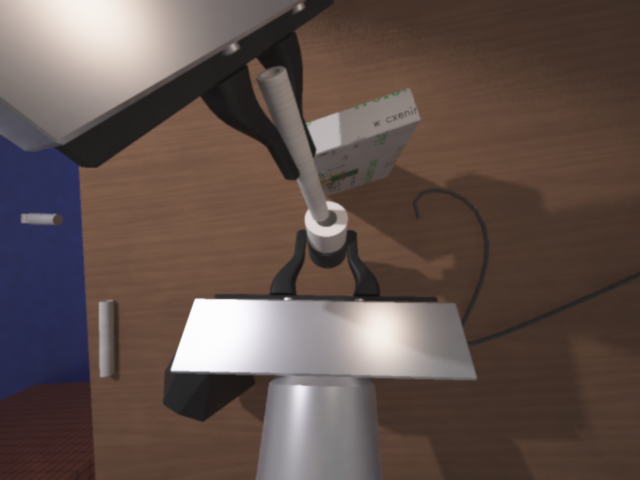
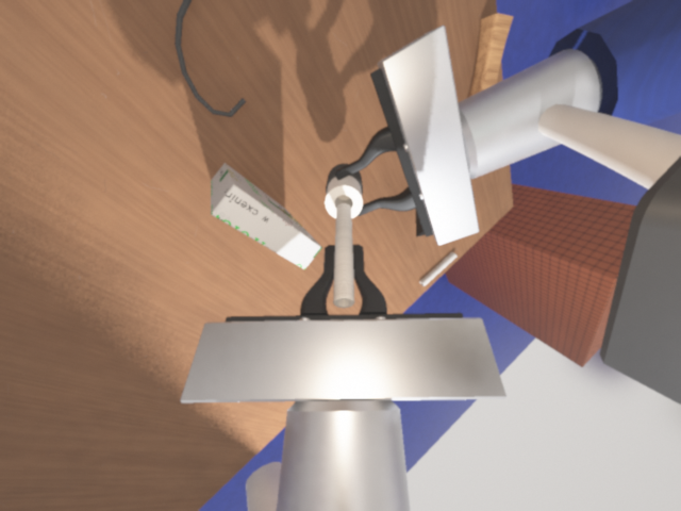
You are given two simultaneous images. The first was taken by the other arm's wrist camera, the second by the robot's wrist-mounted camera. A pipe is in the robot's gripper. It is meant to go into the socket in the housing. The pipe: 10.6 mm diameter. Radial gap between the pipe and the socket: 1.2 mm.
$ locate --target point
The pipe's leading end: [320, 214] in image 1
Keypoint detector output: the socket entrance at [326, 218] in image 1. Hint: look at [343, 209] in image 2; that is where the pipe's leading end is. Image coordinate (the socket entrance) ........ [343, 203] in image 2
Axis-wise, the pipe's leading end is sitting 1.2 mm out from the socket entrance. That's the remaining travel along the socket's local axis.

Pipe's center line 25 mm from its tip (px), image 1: [309, 182]
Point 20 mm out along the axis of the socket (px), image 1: [325, 195]
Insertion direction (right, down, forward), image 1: [0.02, 0.51, 0.86]
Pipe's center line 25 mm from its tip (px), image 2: [343, 234]
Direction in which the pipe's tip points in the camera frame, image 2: [-0.02, -0.76, 0.65]
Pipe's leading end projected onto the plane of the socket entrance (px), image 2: [343, 208]
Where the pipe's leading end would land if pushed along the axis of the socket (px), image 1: [320, 215]
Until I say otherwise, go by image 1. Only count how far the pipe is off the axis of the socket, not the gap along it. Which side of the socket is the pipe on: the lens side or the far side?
the far side
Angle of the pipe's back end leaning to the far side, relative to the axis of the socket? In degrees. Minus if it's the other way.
5
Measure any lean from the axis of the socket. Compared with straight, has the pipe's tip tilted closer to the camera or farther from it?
Closer to the camera.
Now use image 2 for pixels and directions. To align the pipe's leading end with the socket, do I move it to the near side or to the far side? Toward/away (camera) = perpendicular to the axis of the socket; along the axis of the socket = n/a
Near side
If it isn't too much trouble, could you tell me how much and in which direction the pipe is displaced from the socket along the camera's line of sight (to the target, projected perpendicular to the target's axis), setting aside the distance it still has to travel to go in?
3.8 mm away from the camera
